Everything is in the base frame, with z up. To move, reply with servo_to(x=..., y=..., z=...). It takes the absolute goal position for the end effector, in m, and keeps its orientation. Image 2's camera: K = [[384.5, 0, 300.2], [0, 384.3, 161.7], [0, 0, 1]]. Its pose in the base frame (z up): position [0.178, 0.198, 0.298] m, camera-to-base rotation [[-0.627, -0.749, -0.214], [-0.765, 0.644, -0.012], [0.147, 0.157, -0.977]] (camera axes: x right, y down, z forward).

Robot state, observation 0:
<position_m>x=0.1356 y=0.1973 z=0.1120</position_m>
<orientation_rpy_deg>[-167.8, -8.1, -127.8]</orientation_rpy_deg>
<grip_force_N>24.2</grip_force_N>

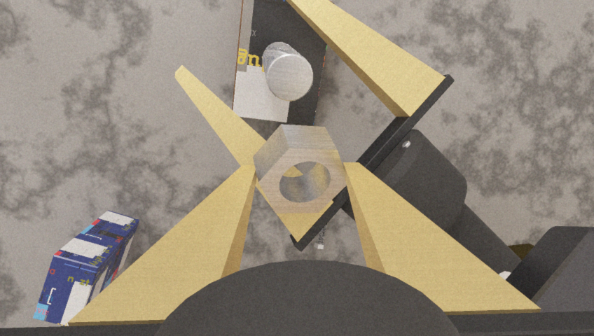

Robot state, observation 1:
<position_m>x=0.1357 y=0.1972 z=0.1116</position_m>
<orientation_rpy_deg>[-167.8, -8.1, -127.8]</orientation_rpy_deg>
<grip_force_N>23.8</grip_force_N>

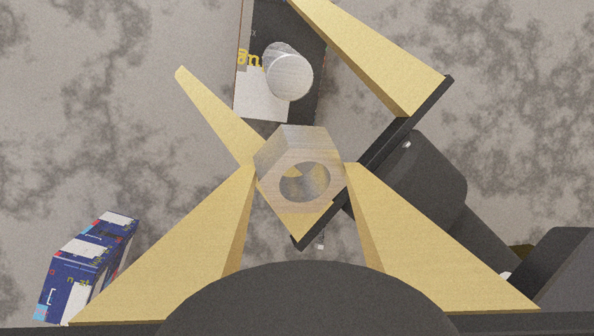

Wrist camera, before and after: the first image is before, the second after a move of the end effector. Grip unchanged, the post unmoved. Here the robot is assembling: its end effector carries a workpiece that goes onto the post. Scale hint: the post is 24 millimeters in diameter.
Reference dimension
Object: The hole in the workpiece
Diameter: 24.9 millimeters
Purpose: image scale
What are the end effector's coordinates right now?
x=0.1357 y=0.1972 z=0.1116
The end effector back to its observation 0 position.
servo_to(x=0.1356, y=0.1973, z=0.1120)
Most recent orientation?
[-167.8, -8.1, -127.8]
